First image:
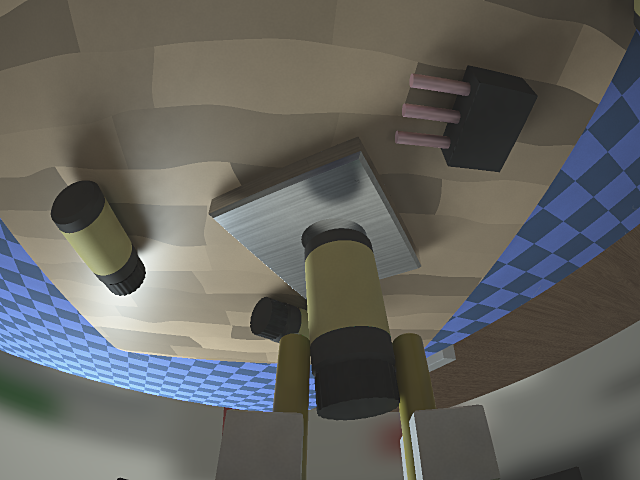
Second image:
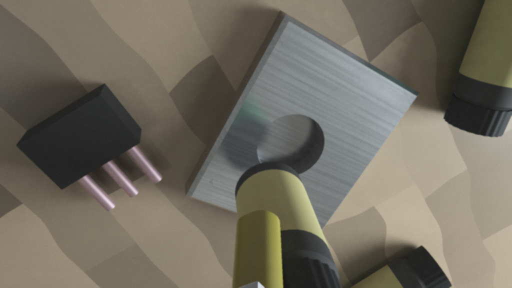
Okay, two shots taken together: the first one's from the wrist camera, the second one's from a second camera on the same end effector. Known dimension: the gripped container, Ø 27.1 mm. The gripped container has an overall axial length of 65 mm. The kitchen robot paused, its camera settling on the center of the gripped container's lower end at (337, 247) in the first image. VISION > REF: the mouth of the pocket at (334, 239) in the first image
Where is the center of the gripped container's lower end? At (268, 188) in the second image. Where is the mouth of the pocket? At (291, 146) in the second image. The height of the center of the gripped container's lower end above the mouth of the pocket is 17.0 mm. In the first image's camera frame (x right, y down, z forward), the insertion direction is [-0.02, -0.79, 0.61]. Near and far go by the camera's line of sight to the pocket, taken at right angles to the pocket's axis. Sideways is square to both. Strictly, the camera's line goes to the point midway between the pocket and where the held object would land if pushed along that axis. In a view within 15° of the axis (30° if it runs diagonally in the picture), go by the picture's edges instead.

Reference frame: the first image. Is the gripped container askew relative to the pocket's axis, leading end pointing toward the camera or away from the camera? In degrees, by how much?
away, 4°

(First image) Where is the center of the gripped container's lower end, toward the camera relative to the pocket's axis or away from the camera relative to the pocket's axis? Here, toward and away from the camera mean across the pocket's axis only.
toward

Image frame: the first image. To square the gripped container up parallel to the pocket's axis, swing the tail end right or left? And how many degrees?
left, 3°
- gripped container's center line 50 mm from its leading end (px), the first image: (353, 365)
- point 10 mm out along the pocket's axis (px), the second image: (298, 157)
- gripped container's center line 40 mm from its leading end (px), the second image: (286, 258)
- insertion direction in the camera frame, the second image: [-0.20, -0.44, 0.87]
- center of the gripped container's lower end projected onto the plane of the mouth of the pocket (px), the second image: (259, 167)
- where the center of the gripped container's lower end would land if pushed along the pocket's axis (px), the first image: (335, 215)

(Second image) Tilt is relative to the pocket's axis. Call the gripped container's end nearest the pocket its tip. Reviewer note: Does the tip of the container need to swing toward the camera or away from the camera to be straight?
The tip needs to swing 2° toward the camera.
